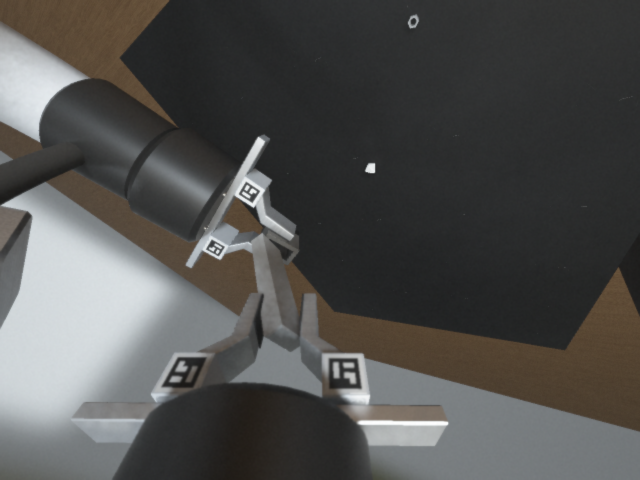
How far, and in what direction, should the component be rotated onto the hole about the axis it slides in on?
22 degrees counterclockwise

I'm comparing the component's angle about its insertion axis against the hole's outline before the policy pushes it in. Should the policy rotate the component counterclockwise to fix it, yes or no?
Yes.

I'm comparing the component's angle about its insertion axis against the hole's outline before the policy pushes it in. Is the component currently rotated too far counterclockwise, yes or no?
No.

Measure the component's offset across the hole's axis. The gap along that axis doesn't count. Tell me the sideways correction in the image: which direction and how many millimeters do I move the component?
Right, 10.5 mm

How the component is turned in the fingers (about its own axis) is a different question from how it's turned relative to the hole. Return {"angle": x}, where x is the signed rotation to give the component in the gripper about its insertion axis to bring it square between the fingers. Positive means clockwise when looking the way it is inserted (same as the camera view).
{"angle": 31}

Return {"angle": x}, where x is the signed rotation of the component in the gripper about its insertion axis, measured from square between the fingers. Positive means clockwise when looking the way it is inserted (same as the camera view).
{"angle": -31}

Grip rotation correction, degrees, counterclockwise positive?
-31°

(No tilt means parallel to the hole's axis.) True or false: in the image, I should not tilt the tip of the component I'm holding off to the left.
True

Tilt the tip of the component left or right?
Right

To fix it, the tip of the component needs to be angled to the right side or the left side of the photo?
It needs to be angled to the right side.

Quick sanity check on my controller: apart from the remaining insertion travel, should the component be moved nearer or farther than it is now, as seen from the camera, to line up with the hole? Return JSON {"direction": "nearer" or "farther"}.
{"direction": "farther"}
